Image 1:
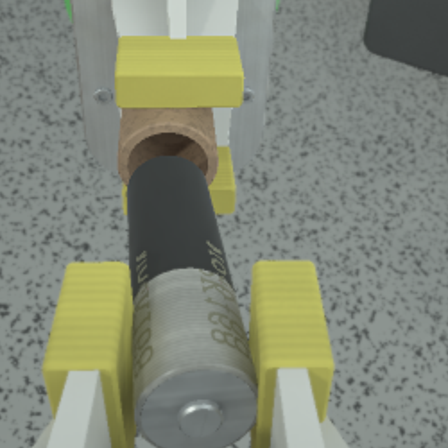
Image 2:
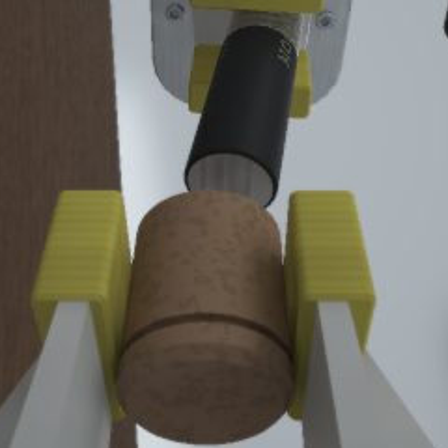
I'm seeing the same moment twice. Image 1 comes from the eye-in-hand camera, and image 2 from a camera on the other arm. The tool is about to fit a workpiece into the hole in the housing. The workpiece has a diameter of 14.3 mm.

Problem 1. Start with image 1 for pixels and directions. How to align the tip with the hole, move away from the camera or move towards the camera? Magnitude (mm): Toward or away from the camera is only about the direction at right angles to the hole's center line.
away, 3.0 mm
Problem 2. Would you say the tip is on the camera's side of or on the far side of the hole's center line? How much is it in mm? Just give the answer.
camera's side, 3.0 mm
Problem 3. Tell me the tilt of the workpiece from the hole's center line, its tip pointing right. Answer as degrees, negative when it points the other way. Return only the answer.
-3.6
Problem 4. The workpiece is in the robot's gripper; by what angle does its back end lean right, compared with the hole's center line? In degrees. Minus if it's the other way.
3.6
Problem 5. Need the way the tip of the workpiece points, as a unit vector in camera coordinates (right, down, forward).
[-0.13, -0.48, 0.87]
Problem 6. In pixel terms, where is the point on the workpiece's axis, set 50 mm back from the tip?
(199, 413)
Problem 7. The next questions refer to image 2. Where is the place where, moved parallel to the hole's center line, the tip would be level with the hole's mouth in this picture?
(230, 241)
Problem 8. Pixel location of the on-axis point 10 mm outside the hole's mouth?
(209, 189)
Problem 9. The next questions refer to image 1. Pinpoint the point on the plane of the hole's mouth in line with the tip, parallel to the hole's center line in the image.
(166, 153)
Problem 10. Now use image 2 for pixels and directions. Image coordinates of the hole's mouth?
(208, 240)
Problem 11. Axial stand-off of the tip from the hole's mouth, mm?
11.2 mm
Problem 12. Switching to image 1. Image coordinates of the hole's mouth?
(168, 165)
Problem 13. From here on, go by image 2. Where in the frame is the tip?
(230, 185)
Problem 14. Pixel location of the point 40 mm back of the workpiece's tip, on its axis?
(263, 36)
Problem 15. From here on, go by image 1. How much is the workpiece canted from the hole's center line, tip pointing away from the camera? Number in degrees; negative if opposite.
9.6
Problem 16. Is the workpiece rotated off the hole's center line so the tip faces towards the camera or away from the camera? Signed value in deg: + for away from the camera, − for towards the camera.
9.6
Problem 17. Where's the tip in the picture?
(167, 190)
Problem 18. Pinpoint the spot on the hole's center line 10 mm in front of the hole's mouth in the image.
(168, 199)
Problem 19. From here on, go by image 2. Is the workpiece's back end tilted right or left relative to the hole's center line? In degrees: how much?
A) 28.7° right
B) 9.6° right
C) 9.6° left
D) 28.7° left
B
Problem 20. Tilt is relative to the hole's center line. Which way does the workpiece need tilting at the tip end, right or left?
Right
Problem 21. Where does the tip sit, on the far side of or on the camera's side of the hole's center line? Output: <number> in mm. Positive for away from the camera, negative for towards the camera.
0.2
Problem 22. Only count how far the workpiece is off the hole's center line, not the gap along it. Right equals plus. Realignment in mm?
-3.0 mm
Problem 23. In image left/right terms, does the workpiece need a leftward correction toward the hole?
Yes
